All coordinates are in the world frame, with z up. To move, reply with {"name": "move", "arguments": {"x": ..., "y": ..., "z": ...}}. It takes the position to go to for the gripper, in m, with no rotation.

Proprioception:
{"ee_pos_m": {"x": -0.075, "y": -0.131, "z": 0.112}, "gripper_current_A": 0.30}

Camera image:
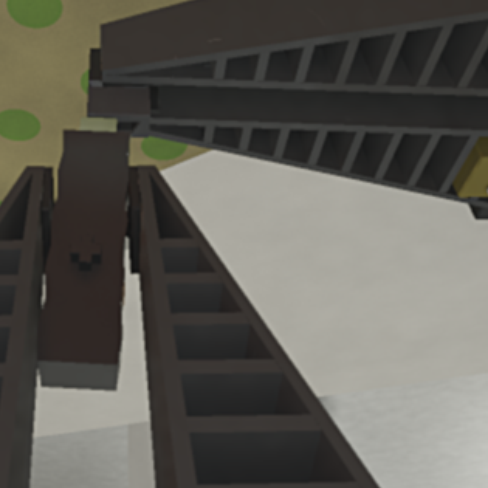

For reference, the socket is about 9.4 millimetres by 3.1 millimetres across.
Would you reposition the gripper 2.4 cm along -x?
{"name": "move", "arguments": {"x": -0.099, "y": -0.131, "z": 0.112}}
